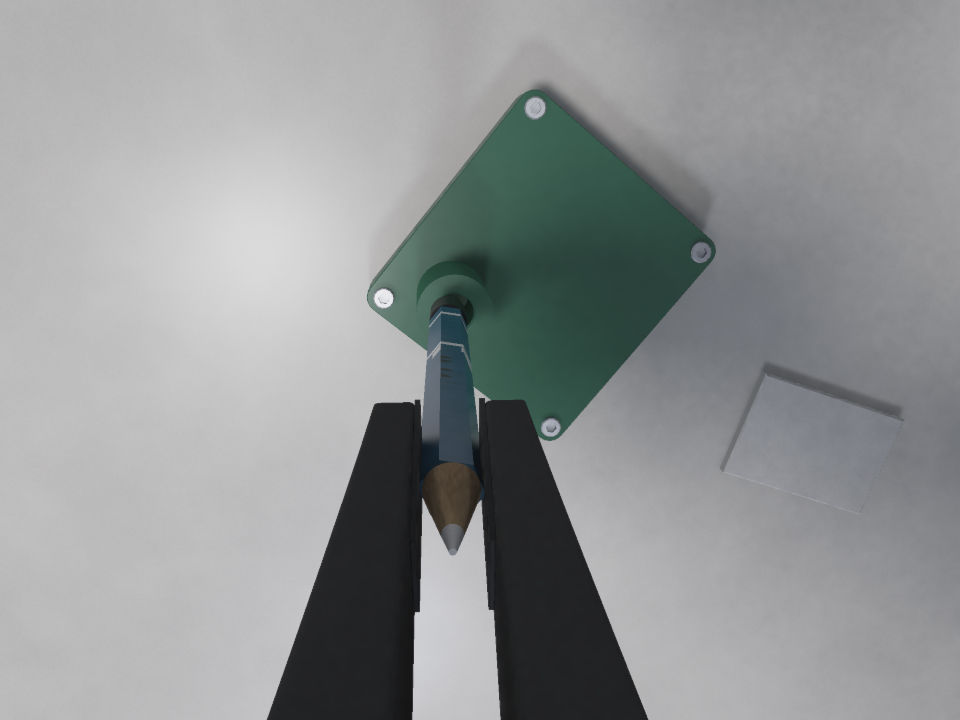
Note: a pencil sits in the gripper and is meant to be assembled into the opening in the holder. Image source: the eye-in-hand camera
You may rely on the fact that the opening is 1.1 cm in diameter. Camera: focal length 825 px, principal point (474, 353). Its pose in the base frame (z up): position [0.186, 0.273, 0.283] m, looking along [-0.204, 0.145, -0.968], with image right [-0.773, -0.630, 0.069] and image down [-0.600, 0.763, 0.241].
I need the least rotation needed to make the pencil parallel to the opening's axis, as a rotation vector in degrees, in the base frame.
[2, -1, 0]
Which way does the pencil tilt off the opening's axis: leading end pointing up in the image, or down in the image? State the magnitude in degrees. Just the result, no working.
Up, 1 degree
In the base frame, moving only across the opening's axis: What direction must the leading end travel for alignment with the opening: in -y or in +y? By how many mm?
-y, 0.1 mm
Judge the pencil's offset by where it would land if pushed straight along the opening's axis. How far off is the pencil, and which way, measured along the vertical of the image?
1.8 mm toward the top
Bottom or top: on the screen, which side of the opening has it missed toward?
top
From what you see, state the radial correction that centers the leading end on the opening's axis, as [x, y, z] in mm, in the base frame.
[-2.9, -0.1, 0.0]
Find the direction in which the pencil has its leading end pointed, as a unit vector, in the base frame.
[-0.01, -0.04, -1.00]
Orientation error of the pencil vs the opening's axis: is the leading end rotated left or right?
Right
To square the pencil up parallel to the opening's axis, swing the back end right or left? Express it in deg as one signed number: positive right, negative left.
+2
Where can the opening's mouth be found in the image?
(454, 312)
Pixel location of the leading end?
(447, 312)
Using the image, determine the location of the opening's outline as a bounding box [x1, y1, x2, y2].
[436, 293, 473, 330]
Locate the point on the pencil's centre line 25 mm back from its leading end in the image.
(448, 333)
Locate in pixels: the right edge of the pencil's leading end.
(462, 312)
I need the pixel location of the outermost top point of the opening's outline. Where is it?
(454, 293)
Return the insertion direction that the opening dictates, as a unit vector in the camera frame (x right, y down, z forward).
[-0.07, -0.24, 0.97]
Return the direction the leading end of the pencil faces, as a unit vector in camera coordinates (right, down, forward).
[-0.04, -0.27, 0.96]
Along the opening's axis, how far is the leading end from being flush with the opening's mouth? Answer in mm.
Can't tell exactly when looking along the axis: probably 0 to 17 mm. A look from the side would settle it.
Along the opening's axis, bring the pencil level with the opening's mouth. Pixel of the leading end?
(446, 306)
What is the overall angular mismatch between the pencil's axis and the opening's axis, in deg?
2 degrees
